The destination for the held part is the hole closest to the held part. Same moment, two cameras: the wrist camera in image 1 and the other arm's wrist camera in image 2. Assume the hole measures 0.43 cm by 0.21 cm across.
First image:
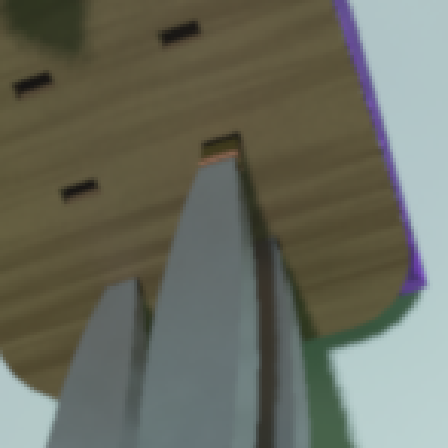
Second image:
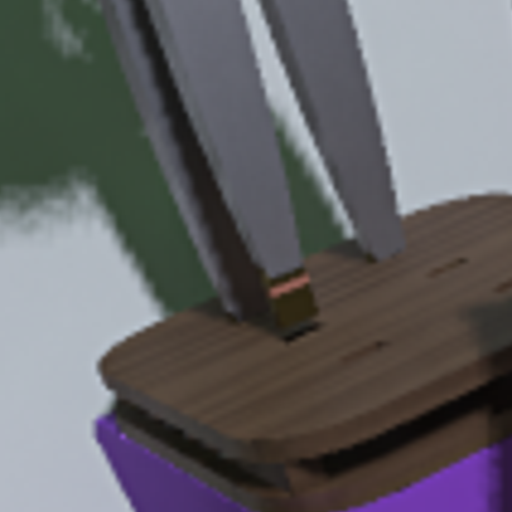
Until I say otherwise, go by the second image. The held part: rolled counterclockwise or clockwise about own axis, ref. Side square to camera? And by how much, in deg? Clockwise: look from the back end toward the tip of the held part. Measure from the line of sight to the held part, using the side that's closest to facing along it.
Hard to tell from this view: probably between 12 degrees clockwise and 43 degrees counterclockwise. I'd look again from closer, or from another side.
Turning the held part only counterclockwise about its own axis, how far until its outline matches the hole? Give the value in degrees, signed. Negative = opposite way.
0
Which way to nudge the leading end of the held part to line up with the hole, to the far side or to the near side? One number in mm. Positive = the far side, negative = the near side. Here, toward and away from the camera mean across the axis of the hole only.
0.1
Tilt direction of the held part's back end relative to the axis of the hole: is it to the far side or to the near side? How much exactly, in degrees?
4 degrees to the far side
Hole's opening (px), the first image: (222, 145)
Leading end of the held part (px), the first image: (222, 149)
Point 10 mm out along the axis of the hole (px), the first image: (218, 185)
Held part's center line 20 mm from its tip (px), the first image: (213, 249)
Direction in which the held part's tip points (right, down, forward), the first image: [-0.02, -0.64, 0.77]
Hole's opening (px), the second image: (302, 332)
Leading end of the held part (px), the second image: (298, 321)
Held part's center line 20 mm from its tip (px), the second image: (231, 116)
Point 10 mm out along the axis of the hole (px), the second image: (268, 231)
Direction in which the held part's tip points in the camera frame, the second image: [0.31, 0.95, -0.04]
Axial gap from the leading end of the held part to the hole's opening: 1.1 mm
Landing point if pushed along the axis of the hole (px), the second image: (302, 332)
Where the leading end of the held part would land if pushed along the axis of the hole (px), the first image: (222, 145)
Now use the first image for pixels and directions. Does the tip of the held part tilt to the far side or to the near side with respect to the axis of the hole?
Near side
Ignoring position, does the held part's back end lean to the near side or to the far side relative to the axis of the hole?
Far side
